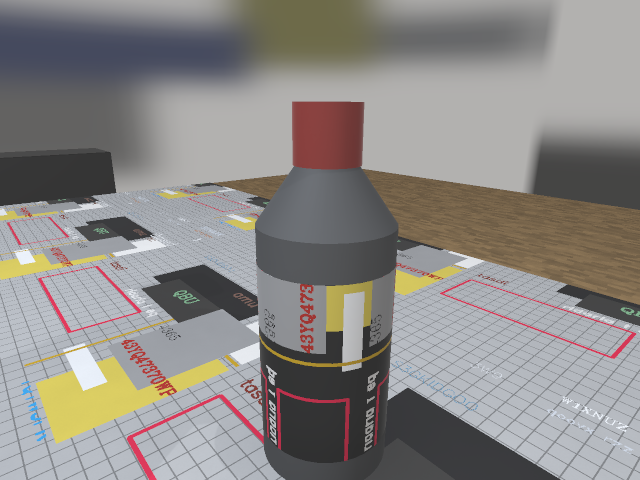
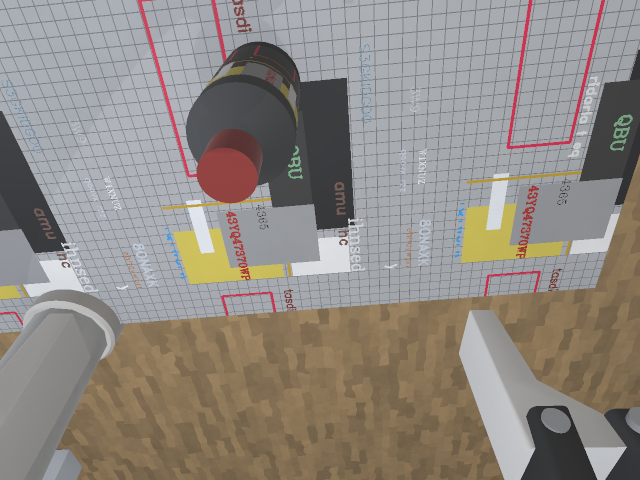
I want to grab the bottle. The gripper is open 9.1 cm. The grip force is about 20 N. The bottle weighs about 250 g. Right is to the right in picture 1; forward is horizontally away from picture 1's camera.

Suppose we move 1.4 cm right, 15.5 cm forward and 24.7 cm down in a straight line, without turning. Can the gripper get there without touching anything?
Yes
